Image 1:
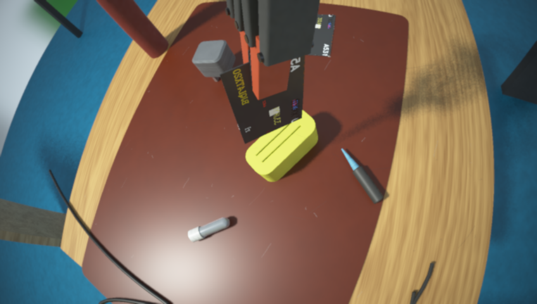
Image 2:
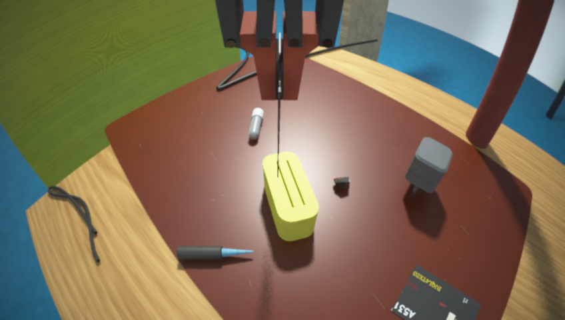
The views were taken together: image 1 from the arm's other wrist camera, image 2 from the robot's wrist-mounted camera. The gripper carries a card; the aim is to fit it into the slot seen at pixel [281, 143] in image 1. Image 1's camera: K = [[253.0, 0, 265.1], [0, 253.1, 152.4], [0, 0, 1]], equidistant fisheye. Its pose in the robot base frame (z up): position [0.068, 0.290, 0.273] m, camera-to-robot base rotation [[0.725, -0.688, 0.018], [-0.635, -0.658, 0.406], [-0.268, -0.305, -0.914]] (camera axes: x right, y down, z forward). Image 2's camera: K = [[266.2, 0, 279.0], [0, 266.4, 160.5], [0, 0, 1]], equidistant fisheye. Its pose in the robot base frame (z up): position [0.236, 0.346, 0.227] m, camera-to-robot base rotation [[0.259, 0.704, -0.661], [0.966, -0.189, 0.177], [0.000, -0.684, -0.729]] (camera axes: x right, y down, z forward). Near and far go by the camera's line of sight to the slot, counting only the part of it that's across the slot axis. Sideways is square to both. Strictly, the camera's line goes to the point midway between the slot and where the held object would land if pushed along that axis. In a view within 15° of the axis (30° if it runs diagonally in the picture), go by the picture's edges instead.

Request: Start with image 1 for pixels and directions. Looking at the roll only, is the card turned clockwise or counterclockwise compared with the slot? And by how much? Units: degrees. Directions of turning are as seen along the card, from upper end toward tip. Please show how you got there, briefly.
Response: Across its tip, its midline runs from (246,143) to (300,118)
Matched to the slot, that would run from (250,149) to (295,113)
So it's rolled about 15° clockwise
So: 15 degrees clockwise
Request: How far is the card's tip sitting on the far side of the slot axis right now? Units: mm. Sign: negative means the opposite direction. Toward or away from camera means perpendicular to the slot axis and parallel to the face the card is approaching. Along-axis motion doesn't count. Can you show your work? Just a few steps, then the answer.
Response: Image 1: tip at (273,130), slot at (281,143)
Image 2: tip at (277,147), slot at (284,183)
Let g be the gap along the axis, d the offset away from image 1's camera, and s the offset to the right in image 1
s ≈ -0.1 mm
In image 1 it looks 12.8 mm out along the axis: 0.4 g + 0.92 d = 12.8
In image 2 it looks 28.1 mm out along the axis: 0.62 g + 0.05 d - 0.78 s = 28.1
Solving: g = 45.7 mm, d = -5.9 mm
So: -5.9
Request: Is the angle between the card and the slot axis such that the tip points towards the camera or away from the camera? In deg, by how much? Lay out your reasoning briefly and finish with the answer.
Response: Tip at (273,130)
30 mm back along its center line: (271,110)
If it were straight, that would be at (264,115)
The difference has a component of 0.3 px away from the camera
At about 1.15 px/mm, that's 0.3 / 1.15 = 0.3 mm
Its upper end leans asin(0.3 / 30) = 1° that way, so its tip points towards the camera
So: 1 degree towards
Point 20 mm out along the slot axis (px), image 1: (277,136)
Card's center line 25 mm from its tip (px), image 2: (278,127)
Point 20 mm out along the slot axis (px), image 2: (285,168)
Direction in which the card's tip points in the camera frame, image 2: [-0.02, 0.52, 0.85]
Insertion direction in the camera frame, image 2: [0.00, 0.68, 0.73]
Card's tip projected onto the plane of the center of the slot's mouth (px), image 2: (278,183)
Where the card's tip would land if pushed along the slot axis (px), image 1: (284,148)
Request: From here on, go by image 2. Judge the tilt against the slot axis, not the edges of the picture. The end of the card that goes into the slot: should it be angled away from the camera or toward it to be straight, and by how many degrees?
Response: Toward the camera, 12°
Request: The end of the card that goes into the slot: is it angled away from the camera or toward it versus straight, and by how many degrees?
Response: Away from the camera, 12°
